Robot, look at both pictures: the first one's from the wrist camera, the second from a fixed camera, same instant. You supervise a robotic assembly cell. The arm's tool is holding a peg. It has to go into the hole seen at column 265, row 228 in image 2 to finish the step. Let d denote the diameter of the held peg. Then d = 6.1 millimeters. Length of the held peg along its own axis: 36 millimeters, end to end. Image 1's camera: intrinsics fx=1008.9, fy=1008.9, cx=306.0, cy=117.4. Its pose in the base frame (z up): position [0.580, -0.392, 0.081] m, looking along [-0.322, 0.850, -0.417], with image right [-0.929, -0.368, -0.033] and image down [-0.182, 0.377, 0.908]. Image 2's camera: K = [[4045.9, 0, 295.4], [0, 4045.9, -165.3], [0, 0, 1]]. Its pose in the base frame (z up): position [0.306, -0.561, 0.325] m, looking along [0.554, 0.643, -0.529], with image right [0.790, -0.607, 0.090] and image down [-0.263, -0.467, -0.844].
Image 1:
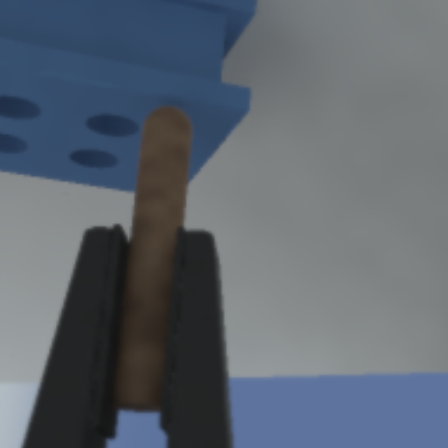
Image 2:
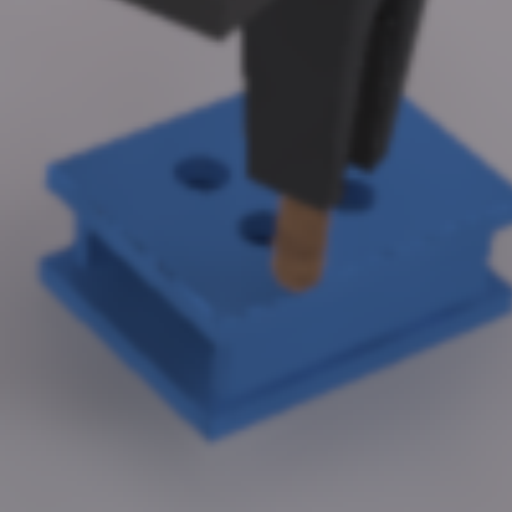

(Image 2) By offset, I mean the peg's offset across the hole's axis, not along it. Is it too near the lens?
Yes
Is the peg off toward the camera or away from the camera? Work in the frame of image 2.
toward the camera
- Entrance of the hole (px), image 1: x=112, y=125
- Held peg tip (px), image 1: x=169, y=108
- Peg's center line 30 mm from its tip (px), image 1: x=145, y=353
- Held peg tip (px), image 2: x=295, y=284
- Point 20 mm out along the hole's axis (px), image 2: x=280, y=94
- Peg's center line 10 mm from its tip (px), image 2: x=304, y=217
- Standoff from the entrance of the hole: 1.6 mm
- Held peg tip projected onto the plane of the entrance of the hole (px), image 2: x=294, y=295
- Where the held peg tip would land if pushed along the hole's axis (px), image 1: x=170, y=97
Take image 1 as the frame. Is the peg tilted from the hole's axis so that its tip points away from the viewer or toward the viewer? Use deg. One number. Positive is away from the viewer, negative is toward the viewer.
1
